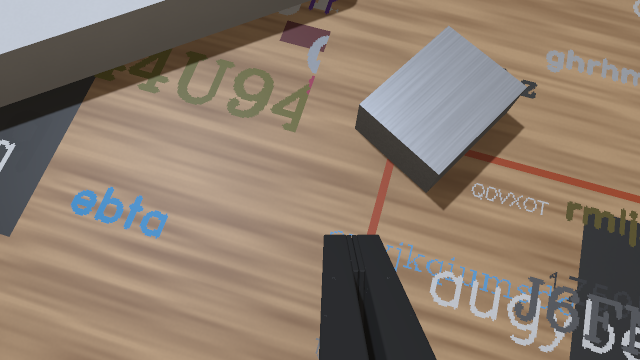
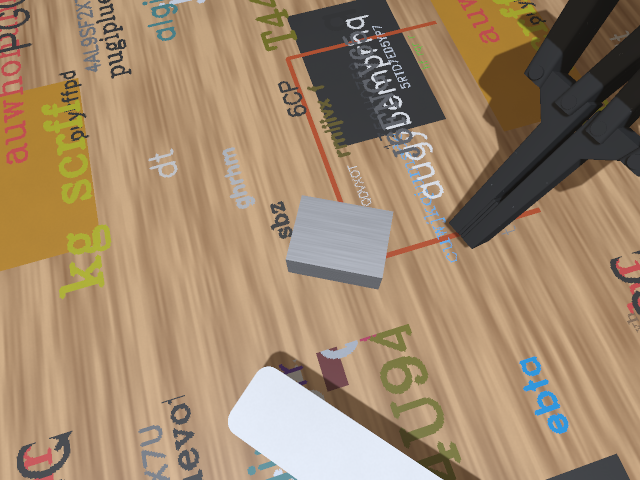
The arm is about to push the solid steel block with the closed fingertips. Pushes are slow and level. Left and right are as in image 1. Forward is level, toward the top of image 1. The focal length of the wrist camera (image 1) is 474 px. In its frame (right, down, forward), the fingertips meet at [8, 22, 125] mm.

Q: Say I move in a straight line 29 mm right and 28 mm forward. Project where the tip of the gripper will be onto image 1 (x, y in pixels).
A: [449, 166]

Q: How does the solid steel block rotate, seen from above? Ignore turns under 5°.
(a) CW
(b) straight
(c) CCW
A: c

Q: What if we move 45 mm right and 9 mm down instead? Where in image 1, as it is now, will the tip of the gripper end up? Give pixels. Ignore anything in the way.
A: [509, 270]

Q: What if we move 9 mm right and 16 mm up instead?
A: [396, 252]
